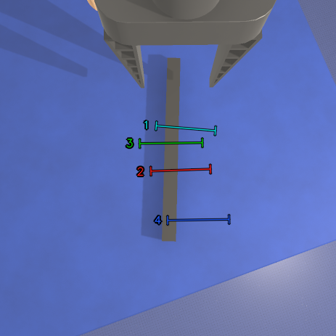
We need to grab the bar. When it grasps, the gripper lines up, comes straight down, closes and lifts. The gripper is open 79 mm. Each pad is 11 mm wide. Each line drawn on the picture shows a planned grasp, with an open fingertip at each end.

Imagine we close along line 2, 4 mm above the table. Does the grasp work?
Yes
